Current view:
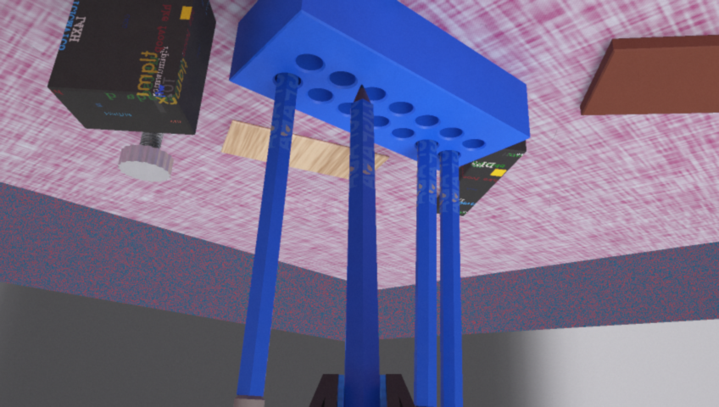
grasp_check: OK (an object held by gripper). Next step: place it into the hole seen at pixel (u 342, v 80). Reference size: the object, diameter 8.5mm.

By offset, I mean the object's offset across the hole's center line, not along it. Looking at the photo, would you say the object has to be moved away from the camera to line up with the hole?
Yes

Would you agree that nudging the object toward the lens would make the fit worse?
Yes

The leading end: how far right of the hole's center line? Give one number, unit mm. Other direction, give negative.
6.9

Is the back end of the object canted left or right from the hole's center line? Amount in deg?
right, 2°

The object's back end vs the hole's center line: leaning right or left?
right
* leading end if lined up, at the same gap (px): [342, 86]
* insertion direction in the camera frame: [0.05, -0.93, 0.36]
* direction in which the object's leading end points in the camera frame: [0.00, -0.75, 0.66]
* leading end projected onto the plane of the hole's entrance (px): [362, 79]
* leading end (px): [361, 85]

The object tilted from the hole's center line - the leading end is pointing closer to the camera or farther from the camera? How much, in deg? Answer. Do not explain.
farther, 20°

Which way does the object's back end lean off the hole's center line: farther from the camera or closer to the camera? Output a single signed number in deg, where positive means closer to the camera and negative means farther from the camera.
20
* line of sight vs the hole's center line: 56°
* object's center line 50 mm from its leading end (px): [361, 190]
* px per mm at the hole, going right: 2.8
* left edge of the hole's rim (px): [329, 79]
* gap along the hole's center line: 2.4 mm
